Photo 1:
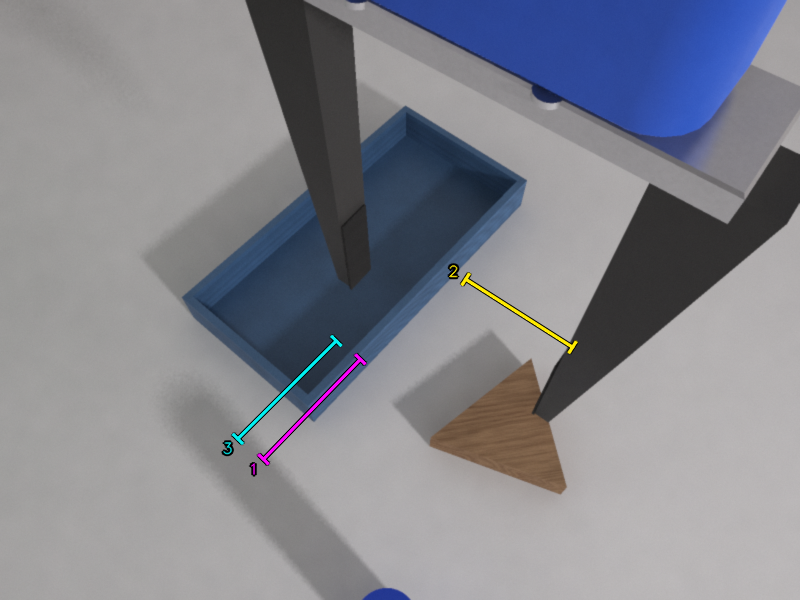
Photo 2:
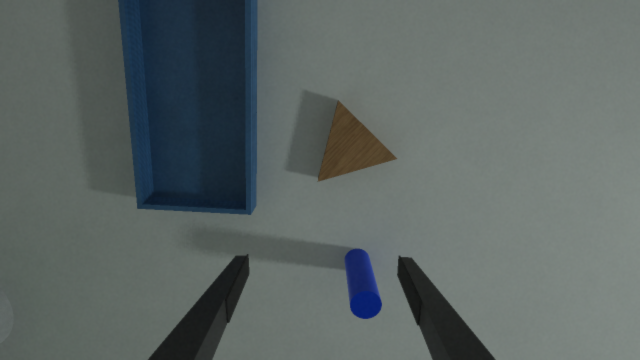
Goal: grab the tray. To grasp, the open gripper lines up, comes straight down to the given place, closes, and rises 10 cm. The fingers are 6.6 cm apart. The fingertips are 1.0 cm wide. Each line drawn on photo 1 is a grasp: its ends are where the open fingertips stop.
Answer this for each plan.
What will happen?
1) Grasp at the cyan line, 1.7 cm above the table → It's held firmly, and lifts cleanly.
